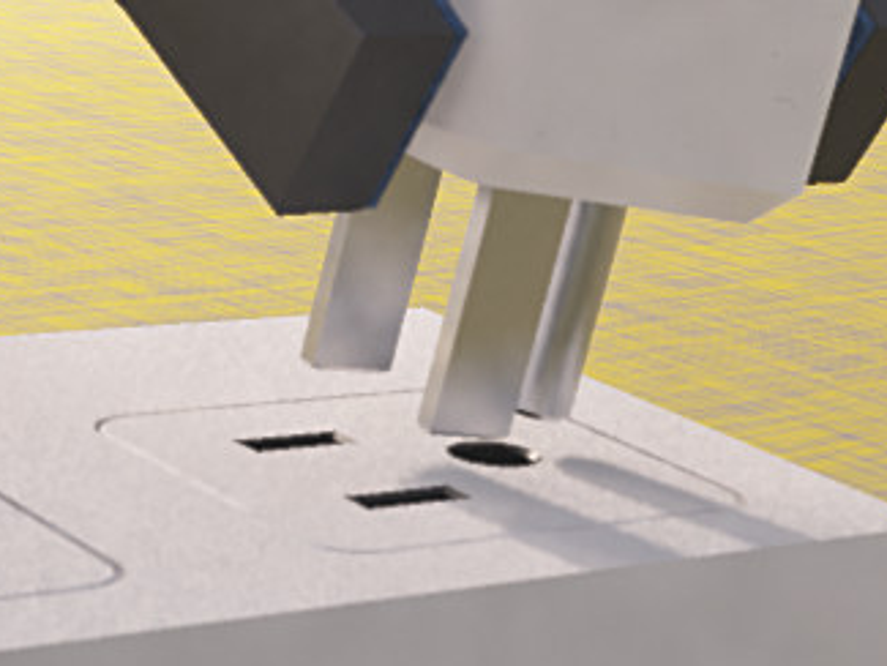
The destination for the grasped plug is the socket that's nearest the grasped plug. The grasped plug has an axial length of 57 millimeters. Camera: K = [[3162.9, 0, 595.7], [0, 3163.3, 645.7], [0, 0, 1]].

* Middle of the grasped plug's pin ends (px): (464, 407)
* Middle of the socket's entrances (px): (418, 461)
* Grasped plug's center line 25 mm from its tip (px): (566, 24)
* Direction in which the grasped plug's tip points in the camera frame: [-0.26, 0.93, 0.27]
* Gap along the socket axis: 3 mm
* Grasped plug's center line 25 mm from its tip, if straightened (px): (499, 13)
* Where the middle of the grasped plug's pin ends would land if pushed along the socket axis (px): (459, 454)
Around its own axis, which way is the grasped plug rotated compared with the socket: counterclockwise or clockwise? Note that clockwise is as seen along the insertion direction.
Counterclockwise
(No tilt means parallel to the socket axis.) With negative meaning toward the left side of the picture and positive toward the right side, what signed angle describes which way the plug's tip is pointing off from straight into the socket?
-9.5°
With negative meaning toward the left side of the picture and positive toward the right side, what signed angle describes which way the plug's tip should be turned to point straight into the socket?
+9.5°
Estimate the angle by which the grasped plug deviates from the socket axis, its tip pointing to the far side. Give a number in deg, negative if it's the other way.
-2.3
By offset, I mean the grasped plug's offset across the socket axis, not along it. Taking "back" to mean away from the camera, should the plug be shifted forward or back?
forward
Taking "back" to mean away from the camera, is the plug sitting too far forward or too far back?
too far back
